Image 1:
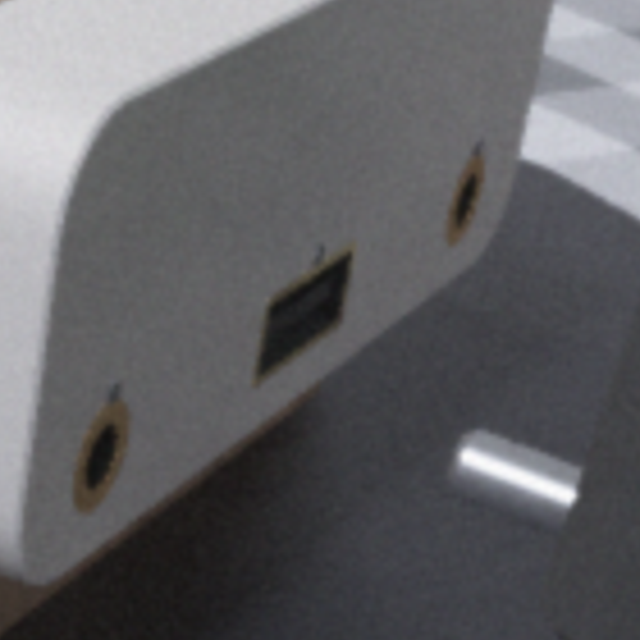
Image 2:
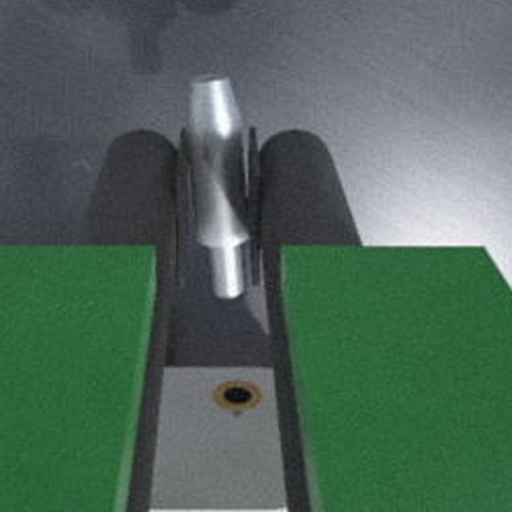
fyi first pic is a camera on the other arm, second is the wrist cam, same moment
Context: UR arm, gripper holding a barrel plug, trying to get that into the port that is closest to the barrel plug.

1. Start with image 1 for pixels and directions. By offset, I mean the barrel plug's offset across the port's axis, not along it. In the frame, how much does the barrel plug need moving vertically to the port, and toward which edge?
9 mm, toward the bottom edge
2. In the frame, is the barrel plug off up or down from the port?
up
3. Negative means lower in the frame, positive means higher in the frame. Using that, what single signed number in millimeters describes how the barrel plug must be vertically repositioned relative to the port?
-9 mm
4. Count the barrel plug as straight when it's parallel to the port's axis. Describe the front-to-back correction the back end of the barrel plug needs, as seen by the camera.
Leaning toward the camera
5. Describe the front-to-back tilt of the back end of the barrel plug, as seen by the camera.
Leaning away from the camera
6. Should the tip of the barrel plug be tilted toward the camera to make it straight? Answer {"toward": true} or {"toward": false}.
{"toward": false}
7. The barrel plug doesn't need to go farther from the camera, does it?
Yes, it does.
